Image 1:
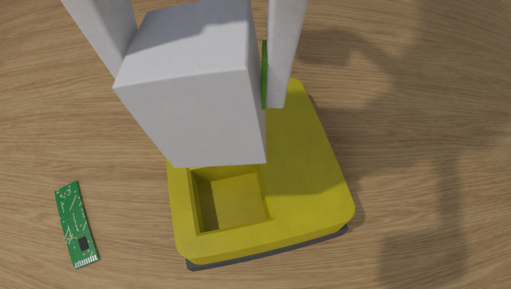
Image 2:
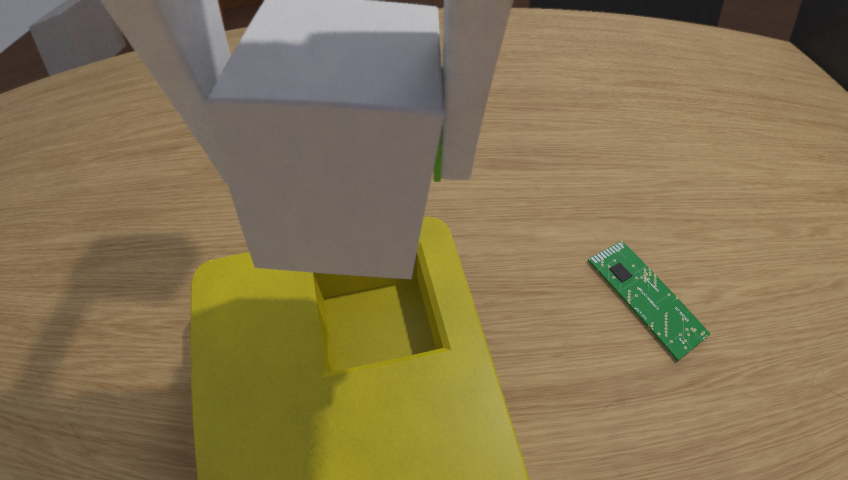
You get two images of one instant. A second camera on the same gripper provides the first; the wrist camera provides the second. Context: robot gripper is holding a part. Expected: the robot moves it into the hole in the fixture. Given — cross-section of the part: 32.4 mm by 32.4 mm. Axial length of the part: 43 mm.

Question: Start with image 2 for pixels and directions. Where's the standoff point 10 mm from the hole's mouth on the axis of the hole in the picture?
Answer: (370, 291)
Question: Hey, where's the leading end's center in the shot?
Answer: (340, 212)
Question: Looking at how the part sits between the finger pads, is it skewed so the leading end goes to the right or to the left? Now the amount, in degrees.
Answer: left, 7°
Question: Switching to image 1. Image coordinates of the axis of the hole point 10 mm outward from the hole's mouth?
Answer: (226, 184)
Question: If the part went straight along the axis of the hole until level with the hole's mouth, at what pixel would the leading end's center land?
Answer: (232, 186)
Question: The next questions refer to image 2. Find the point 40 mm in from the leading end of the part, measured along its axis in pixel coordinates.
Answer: (337, 59)
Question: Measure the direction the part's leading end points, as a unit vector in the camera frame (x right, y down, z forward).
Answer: [-0.12, 0.57, 0.81]
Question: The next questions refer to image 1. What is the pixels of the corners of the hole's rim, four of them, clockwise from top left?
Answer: (189, 168), (254, 155), (271, 216), (199, 232)
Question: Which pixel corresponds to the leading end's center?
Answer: (221, 127)
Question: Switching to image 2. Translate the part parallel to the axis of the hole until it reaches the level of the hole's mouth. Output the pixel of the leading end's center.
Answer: (366, 315)
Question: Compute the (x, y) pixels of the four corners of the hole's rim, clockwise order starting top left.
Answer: (311, 268), (416, 247), (443, 345), (325, 370)
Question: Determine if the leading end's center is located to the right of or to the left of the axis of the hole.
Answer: left
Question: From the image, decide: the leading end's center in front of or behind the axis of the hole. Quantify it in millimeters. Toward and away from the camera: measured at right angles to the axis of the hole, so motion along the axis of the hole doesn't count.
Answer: in front, 2.6 mm
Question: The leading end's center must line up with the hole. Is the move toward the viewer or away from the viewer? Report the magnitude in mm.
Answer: away, 2.6 mm
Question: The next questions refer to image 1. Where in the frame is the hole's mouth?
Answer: (228, 192)
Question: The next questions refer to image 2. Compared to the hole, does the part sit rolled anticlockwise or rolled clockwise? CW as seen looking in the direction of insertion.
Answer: clockwise
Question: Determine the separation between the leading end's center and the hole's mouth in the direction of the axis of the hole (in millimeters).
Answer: 54.7 mm
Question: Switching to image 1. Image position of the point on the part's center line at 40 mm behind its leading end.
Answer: (188, 42)
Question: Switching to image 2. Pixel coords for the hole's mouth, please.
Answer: (373, 305)
